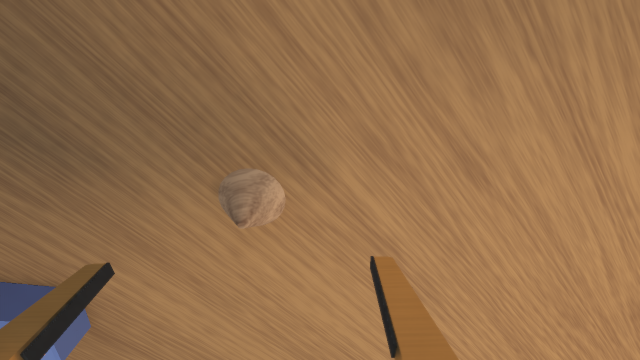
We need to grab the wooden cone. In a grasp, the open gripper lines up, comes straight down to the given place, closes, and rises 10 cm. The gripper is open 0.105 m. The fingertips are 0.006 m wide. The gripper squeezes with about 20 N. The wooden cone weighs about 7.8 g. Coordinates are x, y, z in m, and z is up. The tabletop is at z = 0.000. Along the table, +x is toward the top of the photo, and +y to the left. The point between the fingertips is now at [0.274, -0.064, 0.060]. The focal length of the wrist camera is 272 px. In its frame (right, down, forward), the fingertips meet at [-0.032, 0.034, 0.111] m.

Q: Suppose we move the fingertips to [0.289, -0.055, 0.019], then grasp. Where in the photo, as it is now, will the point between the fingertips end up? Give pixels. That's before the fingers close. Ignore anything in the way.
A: [238, 184]

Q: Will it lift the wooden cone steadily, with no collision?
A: No
